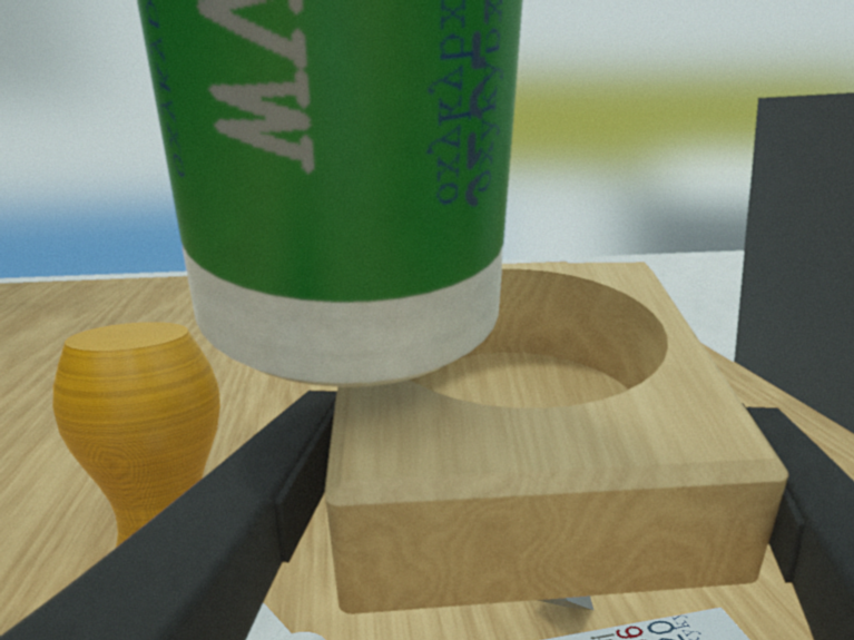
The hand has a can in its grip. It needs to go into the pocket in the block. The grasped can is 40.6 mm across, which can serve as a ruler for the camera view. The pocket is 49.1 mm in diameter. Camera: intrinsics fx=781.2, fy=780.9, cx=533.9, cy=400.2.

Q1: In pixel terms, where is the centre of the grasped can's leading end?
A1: (353, 311)

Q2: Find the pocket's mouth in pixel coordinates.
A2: (521, 327)

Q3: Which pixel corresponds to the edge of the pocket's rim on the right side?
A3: (663, 327)

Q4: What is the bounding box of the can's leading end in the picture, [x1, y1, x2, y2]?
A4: [213, 253, 483, 386]

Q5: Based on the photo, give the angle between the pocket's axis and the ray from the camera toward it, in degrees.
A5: 62°

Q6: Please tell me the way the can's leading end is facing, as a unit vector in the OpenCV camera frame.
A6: [-0.09, 0.81, 0.58]

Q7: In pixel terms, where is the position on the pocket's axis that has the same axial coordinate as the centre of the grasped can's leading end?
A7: (524, 267)

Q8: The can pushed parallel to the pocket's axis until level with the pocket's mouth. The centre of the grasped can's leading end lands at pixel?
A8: (358, 378)

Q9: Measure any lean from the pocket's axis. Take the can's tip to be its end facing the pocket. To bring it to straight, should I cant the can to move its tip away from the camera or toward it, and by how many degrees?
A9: Tip toward the camera, 3°

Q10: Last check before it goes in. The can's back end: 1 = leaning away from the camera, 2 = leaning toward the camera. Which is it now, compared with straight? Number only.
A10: 2

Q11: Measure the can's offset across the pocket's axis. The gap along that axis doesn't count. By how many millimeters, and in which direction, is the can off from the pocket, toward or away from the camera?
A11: 15.8 mm toward the camera

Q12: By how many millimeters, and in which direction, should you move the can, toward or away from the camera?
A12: 15.8 mm away from the camera
